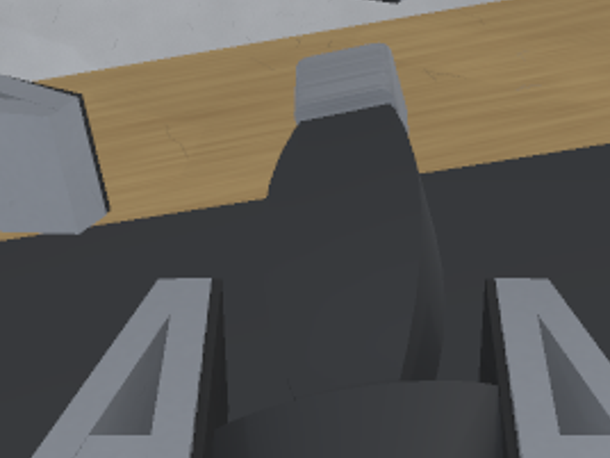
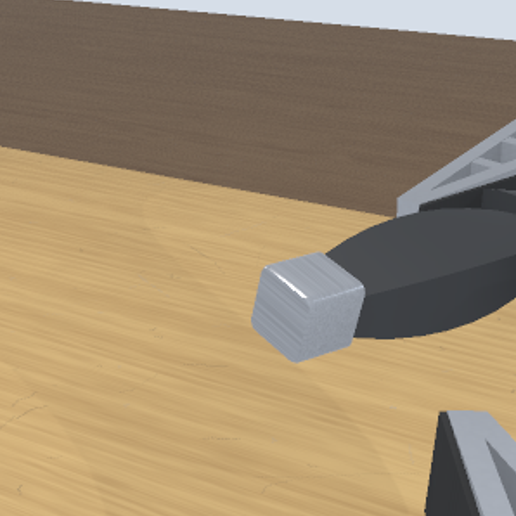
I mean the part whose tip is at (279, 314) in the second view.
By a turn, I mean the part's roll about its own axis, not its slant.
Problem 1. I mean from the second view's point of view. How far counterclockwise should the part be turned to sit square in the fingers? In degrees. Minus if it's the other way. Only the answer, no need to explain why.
14
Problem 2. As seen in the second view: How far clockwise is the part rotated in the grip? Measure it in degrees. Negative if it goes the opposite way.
14
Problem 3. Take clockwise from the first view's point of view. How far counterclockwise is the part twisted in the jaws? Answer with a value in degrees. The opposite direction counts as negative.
14
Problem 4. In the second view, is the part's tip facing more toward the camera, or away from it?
toward
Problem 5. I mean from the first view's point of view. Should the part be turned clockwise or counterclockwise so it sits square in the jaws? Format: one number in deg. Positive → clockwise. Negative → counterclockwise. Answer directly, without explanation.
14
